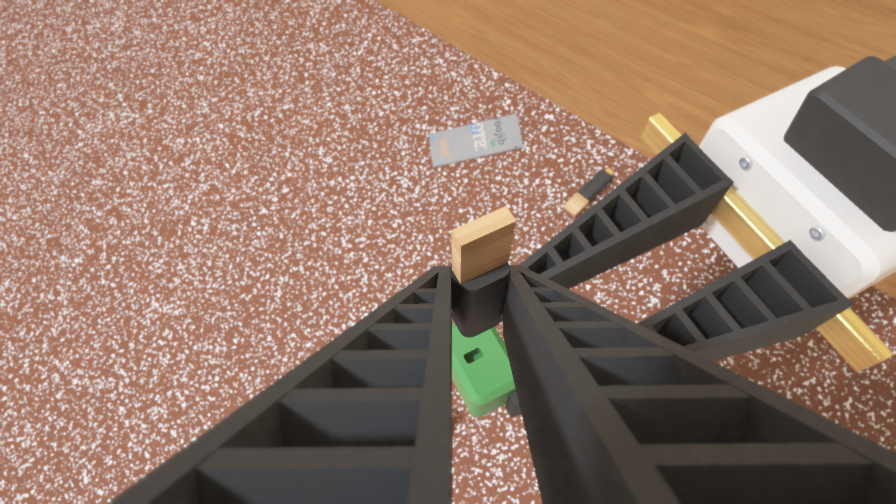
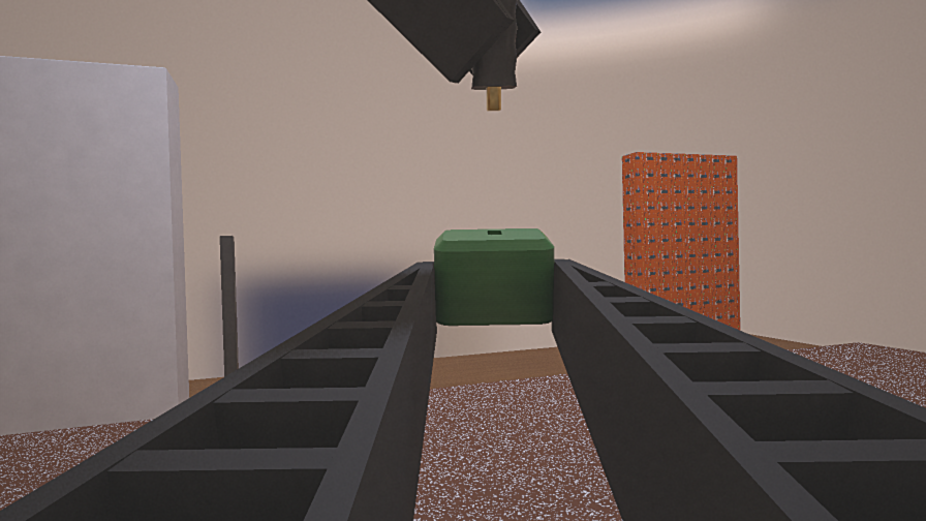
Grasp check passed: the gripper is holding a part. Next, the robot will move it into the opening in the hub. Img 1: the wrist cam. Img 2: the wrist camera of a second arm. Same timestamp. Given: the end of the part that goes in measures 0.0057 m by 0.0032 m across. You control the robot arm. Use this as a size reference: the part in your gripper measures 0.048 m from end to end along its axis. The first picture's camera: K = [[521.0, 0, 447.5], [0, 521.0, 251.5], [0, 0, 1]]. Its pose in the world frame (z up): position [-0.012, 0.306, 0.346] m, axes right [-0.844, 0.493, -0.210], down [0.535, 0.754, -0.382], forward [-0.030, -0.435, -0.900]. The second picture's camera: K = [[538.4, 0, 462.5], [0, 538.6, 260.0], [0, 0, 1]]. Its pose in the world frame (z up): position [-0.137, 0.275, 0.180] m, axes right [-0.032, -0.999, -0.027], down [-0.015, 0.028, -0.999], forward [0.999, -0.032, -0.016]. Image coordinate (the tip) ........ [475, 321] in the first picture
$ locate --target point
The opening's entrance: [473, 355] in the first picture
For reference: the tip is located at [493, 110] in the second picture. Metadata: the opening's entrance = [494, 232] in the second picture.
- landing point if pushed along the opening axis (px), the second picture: [494, 232]
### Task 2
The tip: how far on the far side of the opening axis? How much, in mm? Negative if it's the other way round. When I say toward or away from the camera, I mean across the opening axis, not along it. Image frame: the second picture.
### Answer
0.0
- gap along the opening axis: 28.5 mm
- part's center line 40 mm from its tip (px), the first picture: [482, 246]
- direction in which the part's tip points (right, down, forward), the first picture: [0.01, 0.49, 0.87]
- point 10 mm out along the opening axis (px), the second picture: [494, 191]
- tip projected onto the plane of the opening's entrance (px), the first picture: [473, 355]
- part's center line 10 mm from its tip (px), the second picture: [493, 64]
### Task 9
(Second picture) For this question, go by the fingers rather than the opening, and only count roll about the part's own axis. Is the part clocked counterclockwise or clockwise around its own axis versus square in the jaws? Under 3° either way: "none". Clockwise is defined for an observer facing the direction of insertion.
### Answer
counterclockwise
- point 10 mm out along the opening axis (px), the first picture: [474, 344]
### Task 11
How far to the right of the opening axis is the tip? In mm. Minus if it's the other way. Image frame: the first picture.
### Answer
0.0
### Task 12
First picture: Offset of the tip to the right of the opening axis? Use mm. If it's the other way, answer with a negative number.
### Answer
0.0
